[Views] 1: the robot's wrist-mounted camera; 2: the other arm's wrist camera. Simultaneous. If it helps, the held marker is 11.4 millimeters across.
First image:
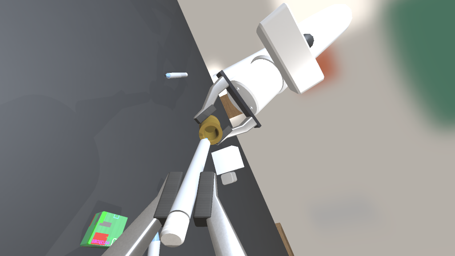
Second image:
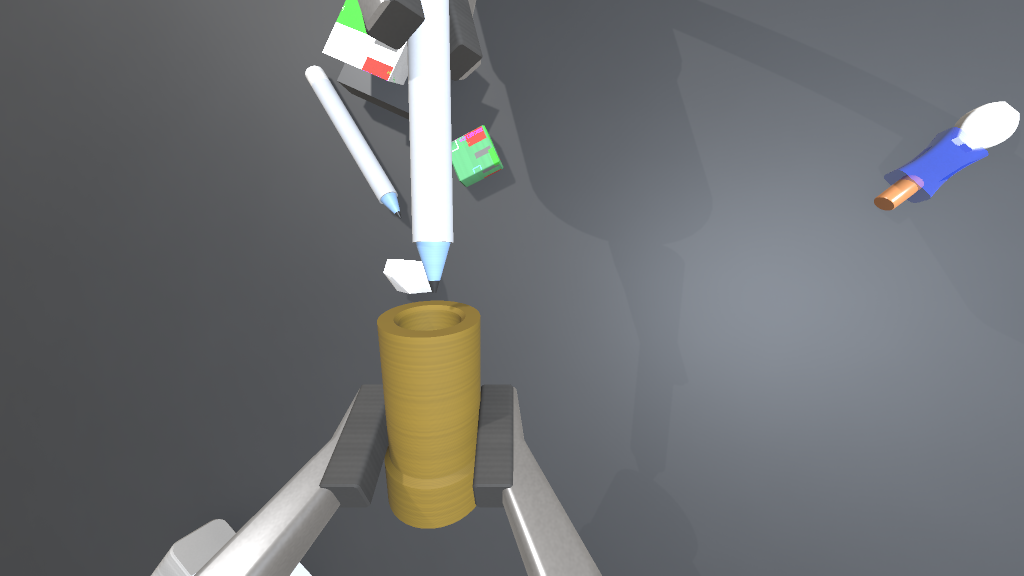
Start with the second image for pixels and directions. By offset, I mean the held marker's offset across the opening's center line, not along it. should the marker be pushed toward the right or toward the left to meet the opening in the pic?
toward the left
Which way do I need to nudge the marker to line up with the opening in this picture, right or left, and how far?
Left, 1 mm
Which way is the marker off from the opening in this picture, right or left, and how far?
Right, 1 mm
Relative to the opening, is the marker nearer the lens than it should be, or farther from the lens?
Farther
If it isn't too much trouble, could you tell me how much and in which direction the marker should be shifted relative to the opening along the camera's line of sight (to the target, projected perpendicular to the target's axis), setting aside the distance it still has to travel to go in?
6 mm toward the camera
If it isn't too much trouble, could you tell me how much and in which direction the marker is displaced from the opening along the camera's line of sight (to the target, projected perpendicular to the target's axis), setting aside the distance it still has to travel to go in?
6 mm away from the camera
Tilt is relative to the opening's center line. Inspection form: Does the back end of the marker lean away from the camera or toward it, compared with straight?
The back end leans 13° away from the camera.
